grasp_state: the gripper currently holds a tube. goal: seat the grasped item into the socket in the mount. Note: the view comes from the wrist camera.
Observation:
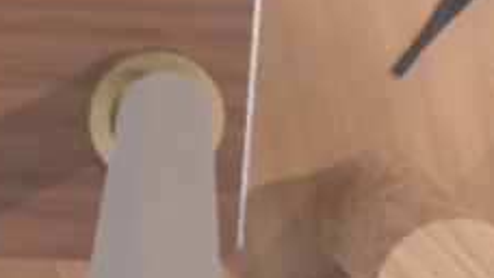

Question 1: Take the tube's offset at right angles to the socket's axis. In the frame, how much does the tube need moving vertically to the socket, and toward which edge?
3.4 mm, toward the bottom edge

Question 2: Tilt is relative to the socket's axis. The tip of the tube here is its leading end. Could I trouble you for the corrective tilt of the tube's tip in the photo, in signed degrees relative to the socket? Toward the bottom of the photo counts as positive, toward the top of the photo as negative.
+10°

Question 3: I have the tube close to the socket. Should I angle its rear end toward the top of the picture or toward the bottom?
Top

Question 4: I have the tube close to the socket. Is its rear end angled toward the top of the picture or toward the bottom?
Bottom

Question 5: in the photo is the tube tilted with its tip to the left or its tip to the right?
right

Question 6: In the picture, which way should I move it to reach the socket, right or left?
left
